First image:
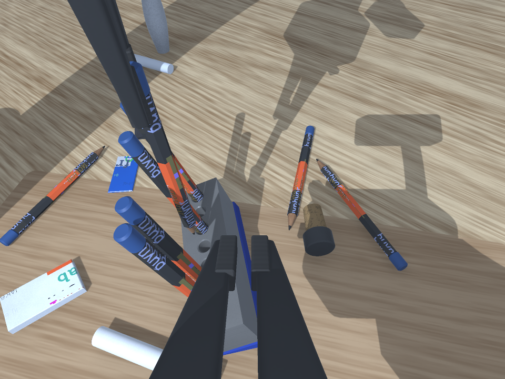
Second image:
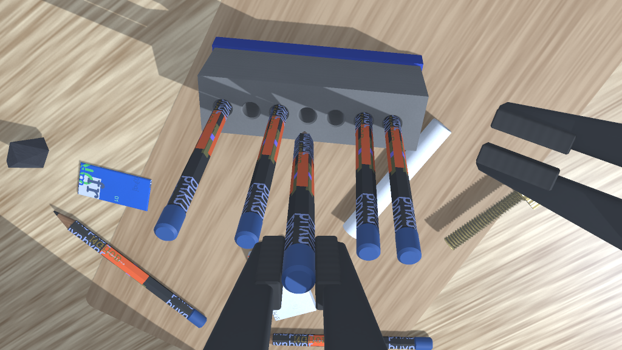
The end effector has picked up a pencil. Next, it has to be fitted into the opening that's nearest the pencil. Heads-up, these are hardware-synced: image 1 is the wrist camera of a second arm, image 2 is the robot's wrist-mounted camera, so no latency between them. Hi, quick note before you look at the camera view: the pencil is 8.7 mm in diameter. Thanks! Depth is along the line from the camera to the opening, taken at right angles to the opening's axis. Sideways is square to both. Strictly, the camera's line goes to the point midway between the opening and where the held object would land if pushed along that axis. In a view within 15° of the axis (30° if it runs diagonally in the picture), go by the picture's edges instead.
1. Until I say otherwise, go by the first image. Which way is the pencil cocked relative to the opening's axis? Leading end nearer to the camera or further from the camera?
further
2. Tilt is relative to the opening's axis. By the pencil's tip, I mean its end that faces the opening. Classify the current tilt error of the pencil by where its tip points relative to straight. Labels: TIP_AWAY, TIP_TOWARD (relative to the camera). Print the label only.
TIP_AWAY
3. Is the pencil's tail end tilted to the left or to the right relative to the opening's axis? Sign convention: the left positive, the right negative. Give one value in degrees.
-11
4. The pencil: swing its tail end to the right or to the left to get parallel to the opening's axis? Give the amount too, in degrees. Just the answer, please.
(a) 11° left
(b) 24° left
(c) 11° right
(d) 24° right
a
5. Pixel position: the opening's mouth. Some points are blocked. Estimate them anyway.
(204, 245)
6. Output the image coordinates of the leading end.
(194, 234)
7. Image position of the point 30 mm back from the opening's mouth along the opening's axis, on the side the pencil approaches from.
(184, 224)
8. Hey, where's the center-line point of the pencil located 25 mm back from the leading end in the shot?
(186, 213)
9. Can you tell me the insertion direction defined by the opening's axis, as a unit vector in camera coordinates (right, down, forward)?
[0.30, 0.57, 0.77]
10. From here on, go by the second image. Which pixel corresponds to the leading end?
(304, 131)
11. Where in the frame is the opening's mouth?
(307, 115)
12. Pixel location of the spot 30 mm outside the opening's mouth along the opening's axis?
(302, 146)
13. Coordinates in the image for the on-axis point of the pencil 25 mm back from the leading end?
(303, 148)
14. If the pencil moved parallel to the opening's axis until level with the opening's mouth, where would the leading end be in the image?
(307, 115)
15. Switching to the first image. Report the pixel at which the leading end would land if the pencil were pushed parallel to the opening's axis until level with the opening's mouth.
(204, 245)
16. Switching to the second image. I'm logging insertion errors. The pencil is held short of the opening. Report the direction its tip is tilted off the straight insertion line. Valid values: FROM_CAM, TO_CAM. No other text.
FROM_CAM
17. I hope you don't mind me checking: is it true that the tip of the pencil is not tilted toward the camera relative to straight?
Yes
